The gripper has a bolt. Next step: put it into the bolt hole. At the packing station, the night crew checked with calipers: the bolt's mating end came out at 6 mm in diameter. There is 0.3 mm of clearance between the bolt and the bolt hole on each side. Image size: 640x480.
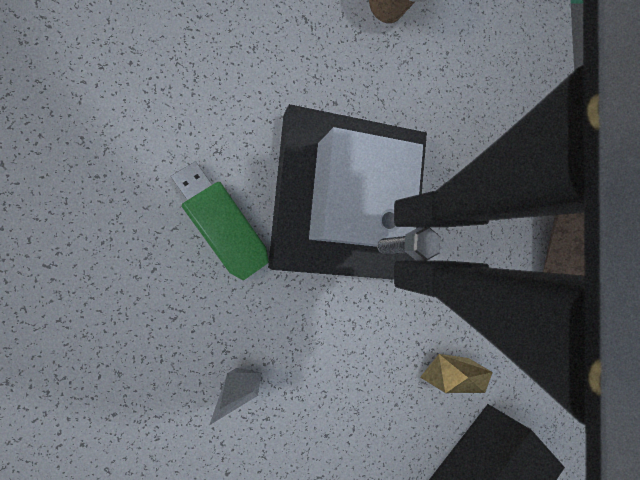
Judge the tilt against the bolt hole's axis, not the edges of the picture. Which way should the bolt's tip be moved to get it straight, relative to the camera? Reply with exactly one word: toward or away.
away

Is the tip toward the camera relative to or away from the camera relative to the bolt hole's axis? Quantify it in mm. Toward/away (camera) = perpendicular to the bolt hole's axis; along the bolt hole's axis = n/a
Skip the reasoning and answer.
toward, 5 mm

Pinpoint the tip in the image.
(383, 245)

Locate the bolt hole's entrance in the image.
(390, 220)

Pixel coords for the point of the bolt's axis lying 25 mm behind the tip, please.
(422, 243)

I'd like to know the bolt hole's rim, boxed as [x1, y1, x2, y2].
[383, 211, 398, 228]

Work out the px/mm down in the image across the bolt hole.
2.6

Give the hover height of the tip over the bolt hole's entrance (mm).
2 mm
